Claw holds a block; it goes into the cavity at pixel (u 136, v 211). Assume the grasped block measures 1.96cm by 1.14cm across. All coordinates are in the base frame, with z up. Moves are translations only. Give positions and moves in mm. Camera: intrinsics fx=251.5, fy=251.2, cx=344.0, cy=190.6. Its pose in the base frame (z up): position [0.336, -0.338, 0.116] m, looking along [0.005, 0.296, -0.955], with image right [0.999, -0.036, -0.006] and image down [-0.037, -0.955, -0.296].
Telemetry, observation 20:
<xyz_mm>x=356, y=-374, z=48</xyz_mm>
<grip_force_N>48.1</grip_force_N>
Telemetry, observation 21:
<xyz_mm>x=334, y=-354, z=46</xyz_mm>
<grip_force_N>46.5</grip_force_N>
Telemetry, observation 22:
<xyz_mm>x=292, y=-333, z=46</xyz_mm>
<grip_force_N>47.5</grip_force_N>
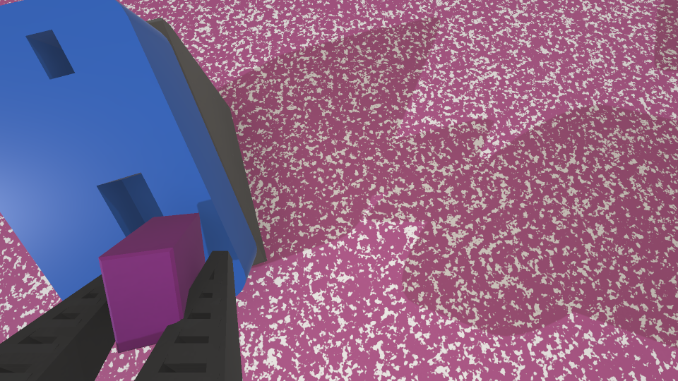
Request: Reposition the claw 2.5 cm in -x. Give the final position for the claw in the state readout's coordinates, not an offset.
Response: x=267, y=-333, z=46

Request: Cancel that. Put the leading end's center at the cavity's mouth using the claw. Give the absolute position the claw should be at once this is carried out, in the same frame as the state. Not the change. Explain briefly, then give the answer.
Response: Now at x=292, y=-333, z=46
Move by x=-13, y=10, z=3
x: 292 - 13 = 279
y: -333 + 10 = -323
z: 46 + 3 = 49
=> x=279, y=-323, z=49
